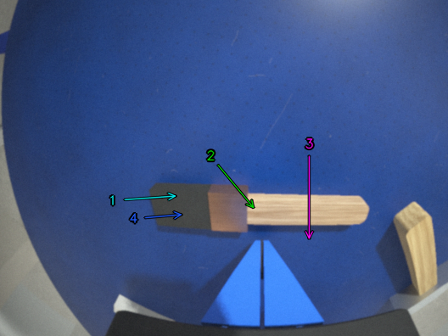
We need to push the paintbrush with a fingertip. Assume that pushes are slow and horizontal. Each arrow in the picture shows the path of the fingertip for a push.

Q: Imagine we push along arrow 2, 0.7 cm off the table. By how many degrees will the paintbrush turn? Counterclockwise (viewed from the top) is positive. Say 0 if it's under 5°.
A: 0
